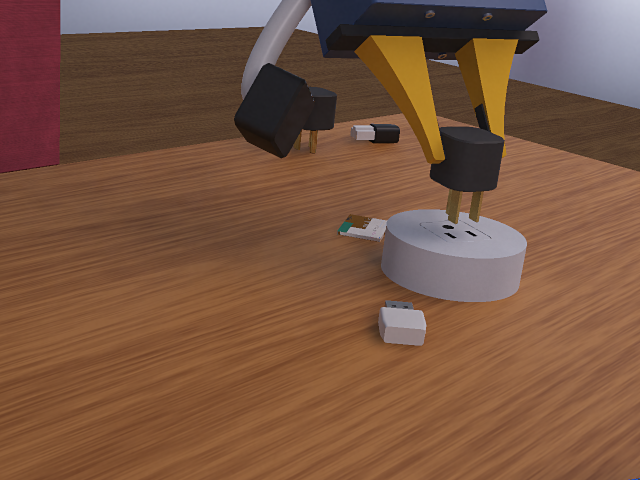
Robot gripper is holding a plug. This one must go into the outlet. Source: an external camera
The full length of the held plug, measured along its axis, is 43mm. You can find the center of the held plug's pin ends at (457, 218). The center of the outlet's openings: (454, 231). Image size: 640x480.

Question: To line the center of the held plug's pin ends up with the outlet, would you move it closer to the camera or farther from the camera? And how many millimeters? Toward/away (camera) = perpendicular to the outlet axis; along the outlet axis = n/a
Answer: 0 mm

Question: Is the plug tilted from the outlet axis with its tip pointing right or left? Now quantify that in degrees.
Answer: 0°

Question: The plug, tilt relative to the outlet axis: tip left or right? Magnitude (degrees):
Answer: 0°

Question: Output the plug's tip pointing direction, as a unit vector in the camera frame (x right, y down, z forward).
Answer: [-0.10, 0.93, 0.34]

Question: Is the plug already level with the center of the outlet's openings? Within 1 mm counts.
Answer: No

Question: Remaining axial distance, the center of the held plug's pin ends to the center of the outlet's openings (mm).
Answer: 7 mm

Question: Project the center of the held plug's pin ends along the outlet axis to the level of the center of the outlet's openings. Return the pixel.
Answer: (454, 231)

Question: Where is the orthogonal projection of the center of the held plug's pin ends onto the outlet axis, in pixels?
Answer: (457, 217)

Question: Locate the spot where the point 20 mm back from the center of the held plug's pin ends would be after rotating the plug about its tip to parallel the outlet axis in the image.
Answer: (463, 179)
